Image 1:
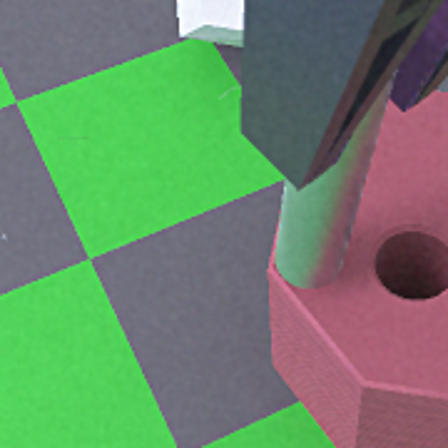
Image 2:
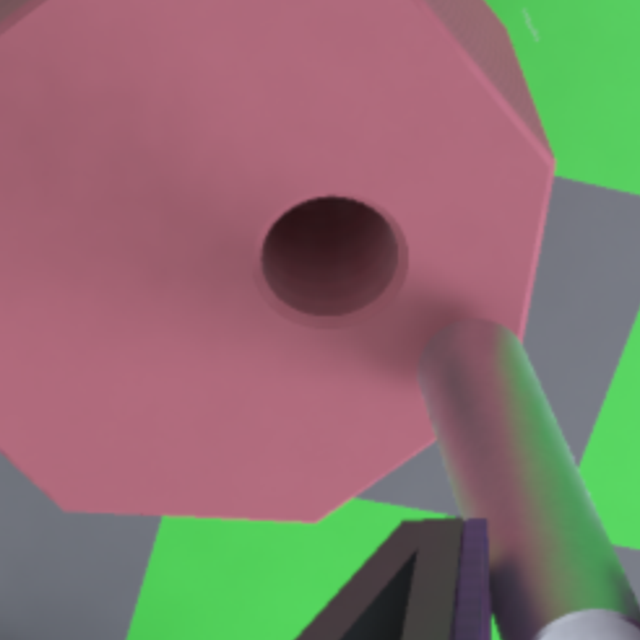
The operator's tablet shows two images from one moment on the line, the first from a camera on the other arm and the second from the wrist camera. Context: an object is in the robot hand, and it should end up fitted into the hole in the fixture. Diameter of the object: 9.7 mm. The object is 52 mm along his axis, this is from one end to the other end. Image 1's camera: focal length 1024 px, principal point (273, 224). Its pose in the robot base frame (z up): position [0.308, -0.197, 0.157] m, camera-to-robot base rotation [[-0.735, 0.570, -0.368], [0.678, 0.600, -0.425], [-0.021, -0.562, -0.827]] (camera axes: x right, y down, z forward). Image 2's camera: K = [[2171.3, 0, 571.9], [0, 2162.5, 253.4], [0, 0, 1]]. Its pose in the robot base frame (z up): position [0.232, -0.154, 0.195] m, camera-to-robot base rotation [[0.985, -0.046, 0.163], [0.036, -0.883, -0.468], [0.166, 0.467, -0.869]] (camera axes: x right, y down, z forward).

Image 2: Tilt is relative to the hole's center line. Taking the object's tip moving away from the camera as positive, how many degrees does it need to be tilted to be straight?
-8°

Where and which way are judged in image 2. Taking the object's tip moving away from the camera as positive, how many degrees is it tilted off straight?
8°

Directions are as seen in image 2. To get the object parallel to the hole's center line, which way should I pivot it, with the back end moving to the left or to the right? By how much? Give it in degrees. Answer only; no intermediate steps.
3° left

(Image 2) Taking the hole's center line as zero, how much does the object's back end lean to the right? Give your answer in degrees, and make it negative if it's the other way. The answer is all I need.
3

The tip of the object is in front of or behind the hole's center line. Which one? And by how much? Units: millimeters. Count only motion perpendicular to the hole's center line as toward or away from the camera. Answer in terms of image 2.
12 mm behind
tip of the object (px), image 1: (308, 257)
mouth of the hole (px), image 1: (415, 262)
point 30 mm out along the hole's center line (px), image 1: (439, 129)
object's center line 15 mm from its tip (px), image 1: (319, 207)
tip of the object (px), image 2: (472, 369)
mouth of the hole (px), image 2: (330, 261)
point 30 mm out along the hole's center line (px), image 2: (359, 454)
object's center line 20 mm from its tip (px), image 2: (510, 468)
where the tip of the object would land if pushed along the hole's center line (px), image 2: (468, 353)
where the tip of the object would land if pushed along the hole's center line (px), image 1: (308, 268)

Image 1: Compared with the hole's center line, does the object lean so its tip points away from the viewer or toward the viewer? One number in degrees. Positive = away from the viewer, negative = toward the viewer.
6

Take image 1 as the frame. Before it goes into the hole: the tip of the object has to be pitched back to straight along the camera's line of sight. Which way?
Toward the lens
